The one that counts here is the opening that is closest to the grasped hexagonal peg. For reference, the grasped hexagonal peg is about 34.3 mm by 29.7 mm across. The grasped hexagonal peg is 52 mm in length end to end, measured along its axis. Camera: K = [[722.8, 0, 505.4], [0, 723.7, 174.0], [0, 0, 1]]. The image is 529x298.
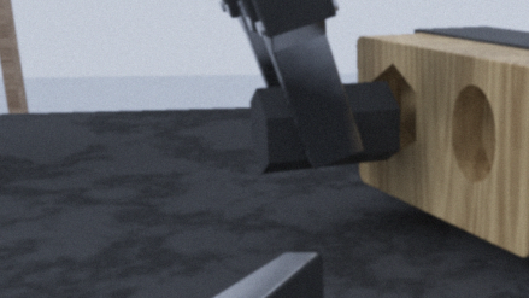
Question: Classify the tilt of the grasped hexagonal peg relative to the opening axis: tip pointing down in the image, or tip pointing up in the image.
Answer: down
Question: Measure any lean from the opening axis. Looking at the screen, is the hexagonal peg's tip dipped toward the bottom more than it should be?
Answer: Yes
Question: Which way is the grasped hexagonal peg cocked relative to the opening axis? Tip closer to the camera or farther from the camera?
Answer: closer
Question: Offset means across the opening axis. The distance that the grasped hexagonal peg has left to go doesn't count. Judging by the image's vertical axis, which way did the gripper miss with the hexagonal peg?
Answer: Down
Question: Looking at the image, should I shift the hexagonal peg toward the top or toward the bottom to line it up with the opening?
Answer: Shift it toward the top of the image.
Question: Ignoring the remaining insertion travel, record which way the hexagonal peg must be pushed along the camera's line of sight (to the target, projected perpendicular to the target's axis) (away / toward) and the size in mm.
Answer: Toward, 1.6 mm
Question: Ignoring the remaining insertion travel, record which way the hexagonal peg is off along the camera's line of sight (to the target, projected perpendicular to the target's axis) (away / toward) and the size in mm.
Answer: Away, 1.6 mm
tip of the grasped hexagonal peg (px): (386, 121)
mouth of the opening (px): (393, 110)
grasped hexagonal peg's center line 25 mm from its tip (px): (328, 126)
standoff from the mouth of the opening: 3.0 mm
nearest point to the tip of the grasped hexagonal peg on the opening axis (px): (387, 110)
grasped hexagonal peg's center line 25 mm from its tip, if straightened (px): (332, 128)
